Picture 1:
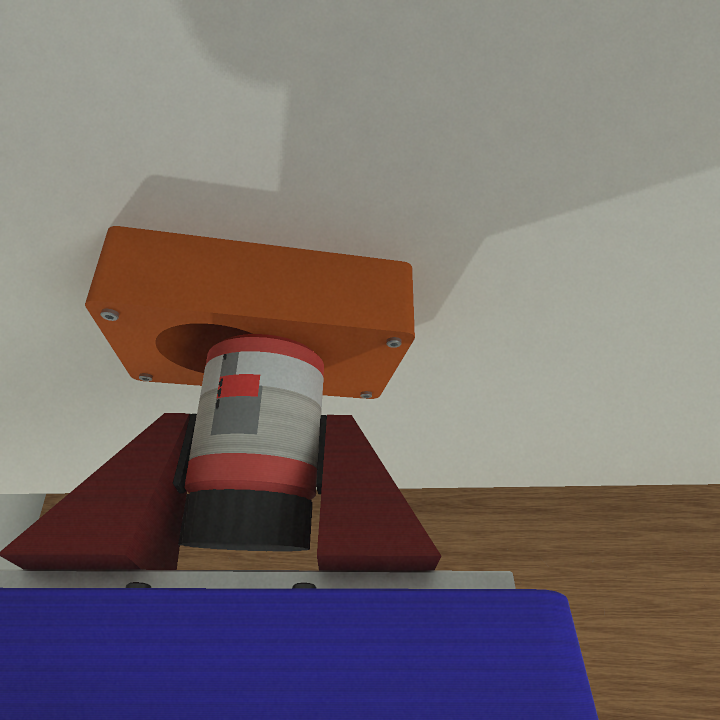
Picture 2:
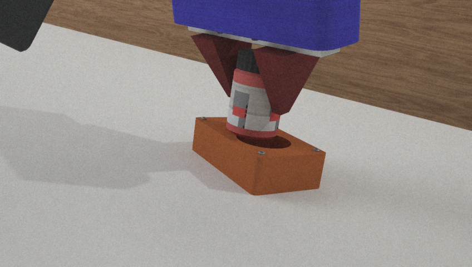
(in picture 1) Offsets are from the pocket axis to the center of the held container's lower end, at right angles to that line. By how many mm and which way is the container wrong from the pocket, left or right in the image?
14.5 mm right
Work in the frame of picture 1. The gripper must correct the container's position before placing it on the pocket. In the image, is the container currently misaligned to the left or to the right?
To the right
